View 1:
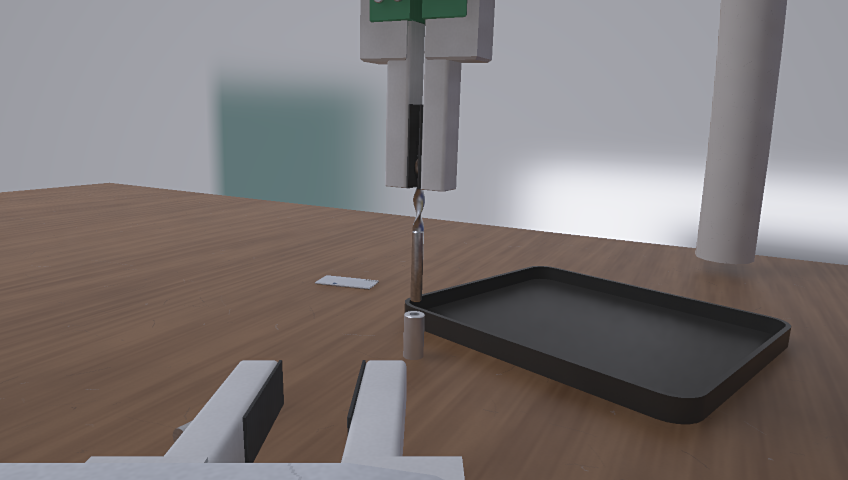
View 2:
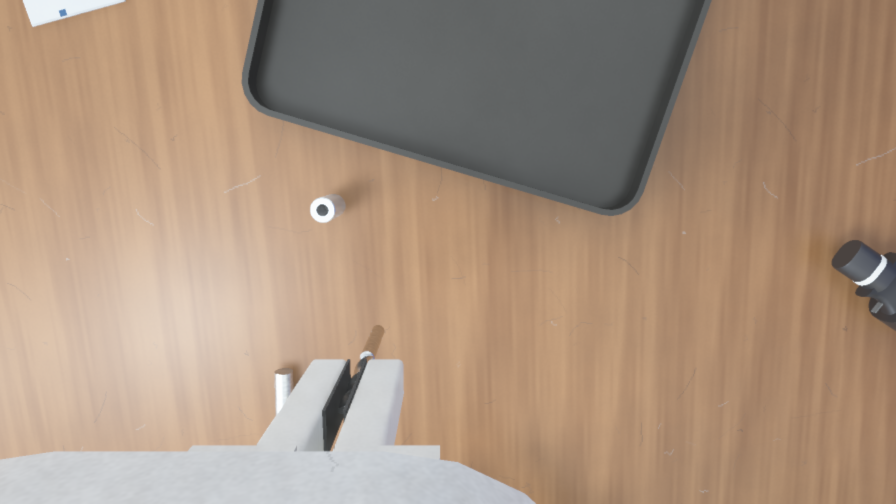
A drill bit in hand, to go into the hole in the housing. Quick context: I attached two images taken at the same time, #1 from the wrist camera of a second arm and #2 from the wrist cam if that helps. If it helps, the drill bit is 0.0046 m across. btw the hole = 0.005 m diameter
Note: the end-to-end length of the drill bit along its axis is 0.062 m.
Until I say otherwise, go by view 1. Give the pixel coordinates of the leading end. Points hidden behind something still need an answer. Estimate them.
[416, 300]
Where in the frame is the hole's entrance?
[414, 314]
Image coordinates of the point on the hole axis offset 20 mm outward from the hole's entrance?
[415, 273]
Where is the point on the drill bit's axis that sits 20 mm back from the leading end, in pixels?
[417, 251]
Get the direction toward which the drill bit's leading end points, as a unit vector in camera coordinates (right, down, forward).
[-0.03, 0.98, 0.20]
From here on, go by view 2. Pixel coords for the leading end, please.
[378, 330]
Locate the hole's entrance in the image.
[322, 210]
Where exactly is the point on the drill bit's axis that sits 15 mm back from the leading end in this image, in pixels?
[372, 344]
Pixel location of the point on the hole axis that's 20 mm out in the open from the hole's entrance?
[309, 215]
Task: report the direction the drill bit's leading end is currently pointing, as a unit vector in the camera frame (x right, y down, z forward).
[0.00, -0.17, 0.98]
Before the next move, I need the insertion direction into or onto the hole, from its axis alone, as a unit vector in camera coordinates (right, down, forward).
[0.00, -0.17, 0.98]
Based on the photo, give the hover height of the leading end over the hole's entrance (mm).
22
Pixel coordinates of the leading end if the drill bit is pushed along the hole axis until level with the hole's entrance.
[385, 313]
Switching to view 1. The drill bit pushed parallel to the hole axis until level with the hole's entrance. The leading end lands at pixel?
[414, 352]
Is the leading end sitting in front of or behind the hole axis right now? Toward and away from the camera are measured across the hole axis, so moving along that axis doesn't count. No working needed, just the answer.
In front
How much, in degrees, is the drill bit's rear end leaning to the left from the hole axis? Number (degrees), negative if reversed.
0
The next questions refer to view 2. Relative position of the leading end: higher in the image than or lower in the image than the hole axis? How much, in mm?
42 mm lower
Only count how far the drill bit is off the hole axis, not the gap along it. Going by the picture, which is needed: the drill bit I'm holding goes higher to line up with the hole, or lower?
higher
